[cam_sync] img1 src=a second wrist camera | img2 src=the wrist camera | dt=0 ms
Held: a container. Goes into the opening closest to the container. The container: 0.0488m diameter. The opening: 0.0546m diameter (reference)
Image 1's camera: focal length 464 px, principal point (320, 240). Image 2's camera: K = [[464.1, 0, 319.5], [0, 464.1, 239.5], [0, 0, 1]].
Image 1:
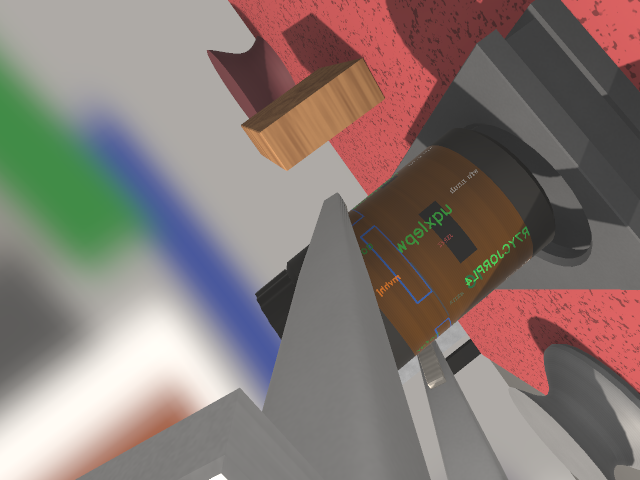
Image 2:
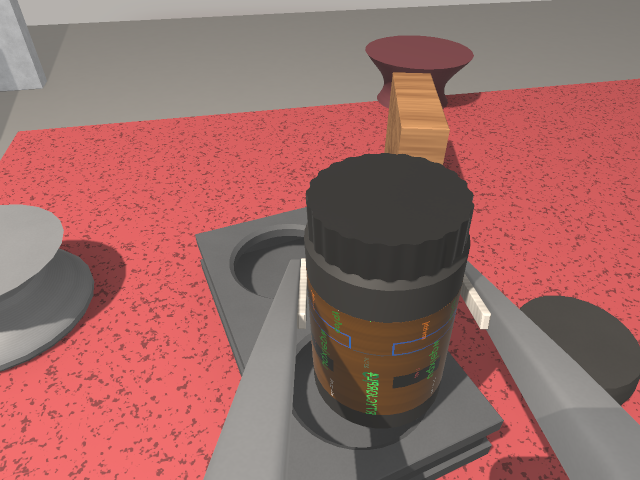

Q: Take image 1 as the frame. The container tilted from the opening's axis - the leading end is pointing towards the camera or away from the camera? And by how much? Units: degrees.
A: 1° towards

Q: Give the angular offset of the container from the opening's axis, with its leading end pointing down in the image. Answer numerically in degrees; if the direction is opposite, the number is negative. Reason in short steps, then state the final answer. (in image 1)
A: Leading end at (498, 184)
50 mm back along its center line: (382, 281)
If it were straight, that would be at (379, 276)
The difference has a component of 5.7 px down in the image
At about 3.11 px/mm, that's 5.7 / 3.11 = 1.8 mm
Its rear end leans asin(1.8 / 50) = 2° that way, so its leading end points up in the image
=> -2

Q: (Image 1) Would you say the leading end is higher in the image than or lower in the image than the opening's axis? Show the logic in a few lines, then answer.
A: Leading end at (498, 184), opening at (516, 197)
Gap along the axis ≈ 3.4 mm
Pushed straight in, it lands at (506, 178)
Its miss has a component of 20.8 px up in the image
Scale that way ≈ 3.05 px/mm
Offset = 20.8 / 3.05 = 6.8 mm
=> higher

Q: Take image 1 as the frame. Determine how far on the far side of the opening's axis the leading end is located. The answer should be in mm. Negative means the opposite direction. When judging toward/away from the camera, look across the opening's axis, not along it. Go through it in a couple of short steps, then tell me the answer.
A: Image 1: leading end at (498, 184), opening at (516, 197)
Image 2: leading end at (376, 372), opening at (356, 377)
Let g be the gap along the axis, d the offset away from image 1's camera, and s the offset downward in image 1
s ≈ -6.8 mm
In image 1 it looks 1.5 mm out along the axis: 0.91 g + 0.42 d + 0.01 s = 1.5
In image 2 it looks 7.6 mm across the axis (right is positive): -0.6 d - 0.8 s = 7.6
Solving: g = 3.4 mm, d = -3.6 mm
=> -3.6
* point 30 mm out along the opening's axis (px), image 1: (446, 250)
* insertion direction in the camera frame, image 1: [0.80, -0.60, 0.06]
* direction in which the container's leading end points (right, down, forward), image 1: [0.77, -0.63, 0.05]
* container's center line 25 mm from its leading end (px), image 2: (379, 331)
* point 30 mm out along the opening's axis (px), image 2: (361, 328)
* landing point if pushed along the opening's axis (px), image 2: (375, 377)

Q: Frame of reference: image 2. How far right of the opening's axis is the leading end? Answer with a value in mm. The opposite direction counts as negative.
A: 7.5

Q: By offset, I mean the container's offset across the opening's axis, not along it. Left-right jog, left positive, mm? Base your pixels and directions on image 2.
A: 7.5 mm

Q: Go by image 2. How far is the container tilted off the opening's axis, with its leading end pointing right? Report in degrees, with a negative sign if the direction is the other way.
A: 2

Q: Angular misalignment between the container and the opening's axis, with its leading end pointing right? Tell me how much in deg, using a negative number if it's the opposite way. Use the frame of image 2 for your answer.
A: 2
